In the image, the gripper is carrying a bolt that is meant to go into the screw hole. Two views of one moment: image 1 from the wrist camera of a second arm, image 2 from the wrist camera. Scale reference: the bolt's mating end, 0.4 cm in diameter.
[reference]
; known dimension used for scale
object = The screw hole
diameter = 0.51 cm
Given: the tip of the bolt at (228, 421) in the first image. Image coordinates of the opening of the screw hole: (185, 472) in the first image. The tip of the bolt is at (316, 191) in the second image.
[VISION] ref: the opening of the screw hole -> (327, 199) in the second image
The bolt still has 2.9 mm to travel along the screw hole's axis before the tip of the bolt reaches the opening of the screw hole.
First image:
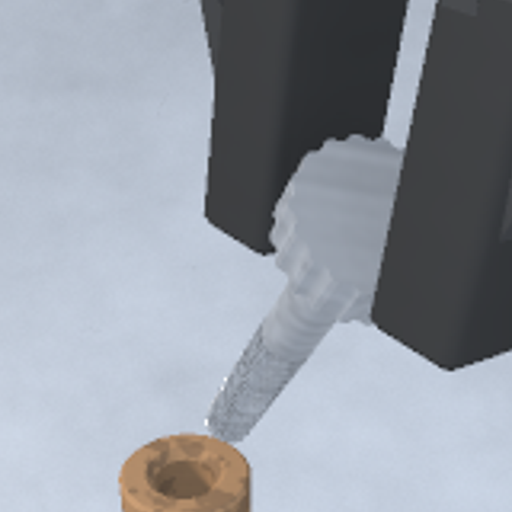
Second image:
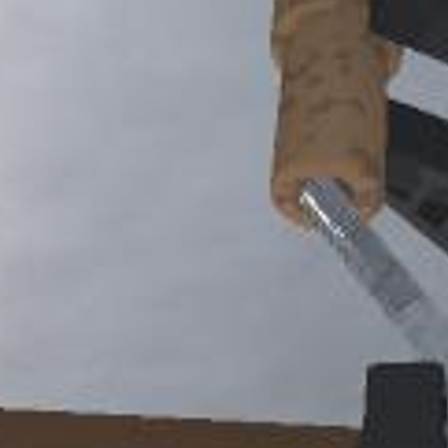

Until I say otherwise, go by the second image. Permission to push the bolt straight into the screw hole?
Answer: Not yet. Swing the bolt's rear end 34° left, pivoting on its tip. Move the bolt 1.1 mm right and 4.5 mm away from the camera. Then push it straight in.
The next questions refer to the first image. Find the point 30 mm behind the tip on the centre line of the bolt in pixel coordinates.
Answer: (373, 216)
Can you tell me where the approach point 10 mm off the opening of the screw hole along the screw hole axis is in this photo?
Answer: (179, 369)
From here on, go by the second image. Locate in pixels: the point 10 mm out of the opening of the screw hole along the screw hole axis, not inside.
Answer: (321, 282)
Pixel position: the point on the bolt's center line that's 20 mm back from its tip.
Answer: (439, 346)
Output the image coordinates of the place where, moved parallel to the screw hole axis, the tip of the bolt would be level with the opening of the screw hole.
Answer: (318, 167)
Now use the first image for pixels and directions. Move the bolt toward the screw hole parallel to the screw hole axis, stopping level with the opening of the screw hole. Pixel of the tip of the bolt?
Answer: (228, 449)
